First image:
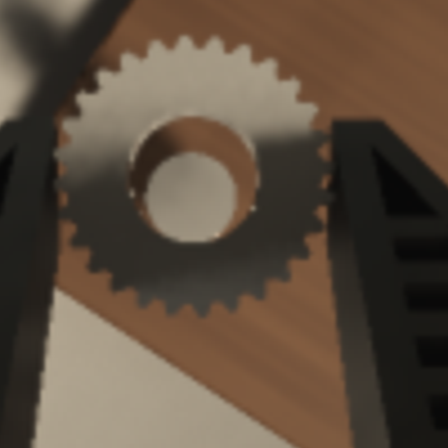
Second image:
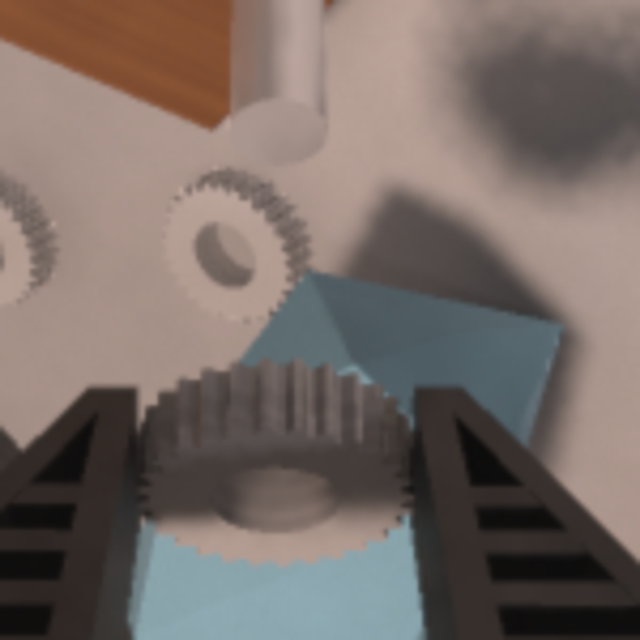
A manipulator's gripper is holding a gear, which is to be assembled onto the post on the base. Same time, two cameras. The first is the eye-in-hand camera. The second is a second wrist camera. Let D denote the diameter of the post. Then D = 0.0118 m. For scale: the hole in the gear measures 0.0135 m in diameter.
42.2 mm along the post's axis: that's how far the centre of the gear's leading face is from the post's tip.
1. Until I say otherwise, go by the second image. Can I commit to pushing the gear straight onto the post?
Yes. It's lined up and straight, so slide it straight on.

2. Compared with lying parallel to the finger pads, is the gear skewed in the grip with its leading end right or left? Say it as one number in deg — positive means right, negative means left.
0
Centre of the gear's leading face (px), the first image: (193, 179)
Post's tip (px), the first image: (191, 197)
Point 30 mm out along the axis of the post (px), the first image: (190, 187)
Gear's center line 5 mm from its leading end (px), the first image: (193, 177)
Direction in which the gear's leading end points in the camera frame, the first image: [0.01, 0.10, 0.99]
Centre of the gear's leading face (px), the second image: (275, 434)
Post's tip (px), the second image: (278, 133)
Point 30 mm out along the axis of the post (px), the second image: (278, 338)
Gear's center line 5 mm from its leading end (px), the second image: (275, 475)
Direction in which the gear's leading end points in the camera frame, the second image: [0.01, -0.82, 0.57]
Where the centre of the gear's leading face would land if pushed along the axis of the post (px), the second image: (275, 134)
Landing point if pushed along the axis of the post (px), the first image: (193, 195)
